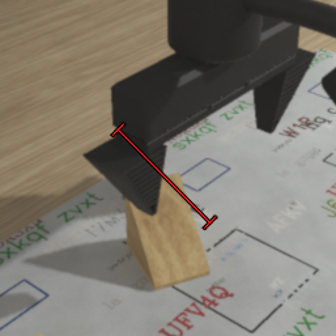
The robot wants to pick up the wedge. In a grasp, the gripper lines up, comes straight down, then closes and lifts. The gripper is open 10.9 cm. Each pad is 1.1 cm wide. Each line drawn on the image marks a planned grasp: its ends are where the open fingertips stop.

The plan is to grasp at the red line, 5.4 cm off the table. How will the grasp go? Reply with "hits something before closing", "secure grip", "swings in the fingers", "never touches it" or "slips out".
never touches it
